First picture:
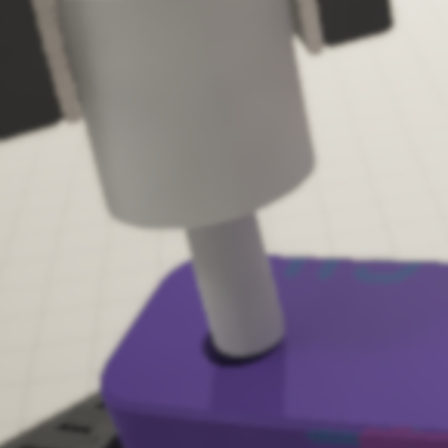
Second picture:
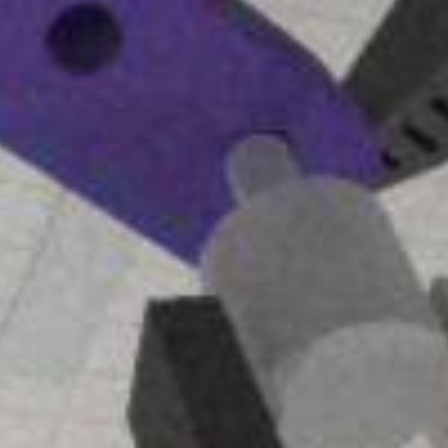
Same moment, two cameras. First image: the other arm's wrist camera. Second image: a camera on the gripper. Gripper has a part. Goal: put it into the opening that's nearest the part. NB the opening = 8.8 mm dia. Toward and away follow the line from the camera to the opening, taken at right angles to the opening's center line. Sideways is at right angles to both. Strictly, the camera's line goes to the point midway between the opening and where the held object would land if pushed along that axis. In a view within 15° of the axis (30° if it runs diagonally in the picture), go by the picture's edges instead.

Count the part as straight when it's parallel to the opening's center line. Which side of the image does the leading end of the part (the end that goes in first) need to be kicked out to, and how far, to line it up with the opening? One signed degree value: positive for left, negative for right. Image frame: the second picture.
5°

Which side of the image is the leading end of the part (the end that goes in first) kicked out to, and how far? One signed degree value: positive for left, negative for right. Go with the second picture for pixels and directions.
-5°

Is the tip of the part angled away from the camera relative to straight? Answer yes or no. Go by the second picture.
no

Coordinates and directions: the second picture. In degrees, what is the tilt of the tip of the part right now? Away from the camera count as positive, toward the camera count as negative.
-4°

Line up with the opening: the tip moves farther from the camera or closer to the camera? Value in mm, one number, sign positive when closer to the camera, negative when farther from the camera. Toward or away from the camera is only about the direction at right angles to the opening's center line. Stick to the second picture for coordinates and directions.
-1.4

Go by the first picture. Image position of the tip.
(250, 335)

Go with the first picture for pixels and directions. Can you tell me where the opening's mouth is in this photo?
(241, 339)

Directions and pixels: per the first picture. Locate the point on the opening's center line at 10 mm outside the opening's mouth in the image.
(217, 261)

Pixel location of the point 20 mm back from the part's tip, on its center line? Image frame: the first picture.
(205, 158)

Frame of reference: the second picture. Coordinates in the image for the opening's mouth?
(261, 162)

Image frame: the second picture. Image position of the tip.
(256, 159)

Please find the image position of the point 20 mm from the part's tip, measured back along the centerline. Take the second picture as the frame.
(300, 270)

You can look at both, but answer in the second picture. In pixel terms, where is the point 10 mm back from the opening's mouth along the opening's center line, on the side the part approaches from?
(287, 206)

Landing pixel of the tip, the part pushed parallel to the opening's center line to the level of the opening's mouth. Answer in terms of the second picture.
(254, 155)

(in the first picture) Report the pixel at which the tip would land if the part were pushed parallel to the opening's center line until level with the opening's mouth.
(252, 341)

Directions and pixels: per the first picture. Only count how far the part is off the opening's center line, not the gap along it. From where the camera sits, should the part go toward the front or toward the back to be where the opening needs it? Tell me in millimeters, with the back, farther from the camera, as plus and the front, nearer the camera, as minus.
+0.9 mm
